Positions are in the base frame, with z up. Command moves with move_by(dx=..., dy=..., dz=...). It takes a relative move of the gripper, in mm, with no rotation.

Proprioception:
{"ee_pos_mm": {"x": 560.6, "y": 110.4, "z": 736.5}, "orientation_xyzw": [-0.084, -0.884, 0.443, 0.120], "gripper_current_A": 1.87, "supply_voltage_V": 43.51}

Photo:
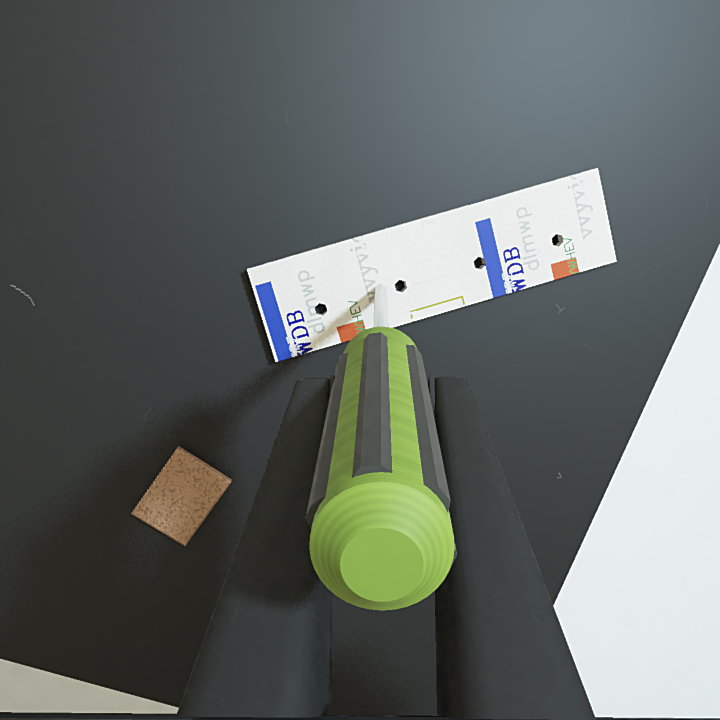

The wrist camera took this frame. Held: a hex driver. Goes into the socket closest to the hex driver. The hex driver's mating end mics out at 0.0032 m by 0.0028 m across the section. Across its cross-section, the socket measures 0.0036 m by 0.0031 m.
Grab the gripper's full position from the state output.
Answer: {"x": 560.6, "y": 110.4, "z": 736.5}
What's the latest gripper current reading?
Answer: 1.87 A
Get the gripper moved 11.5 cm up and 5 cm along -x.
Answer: move_by(dx=-50.0, dy=0.0, dz=115.0)
